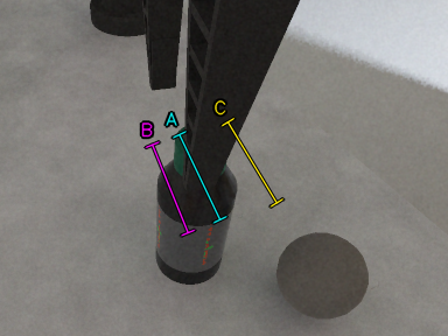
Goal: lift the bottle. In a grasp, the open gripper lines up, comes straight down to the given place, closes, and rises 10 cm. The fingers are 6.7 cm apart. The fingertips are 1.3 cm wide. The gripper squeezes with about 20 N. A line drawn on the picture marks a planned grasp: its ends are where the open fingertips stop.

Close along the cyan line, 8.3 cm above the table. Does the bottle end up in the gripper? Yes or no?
Yes
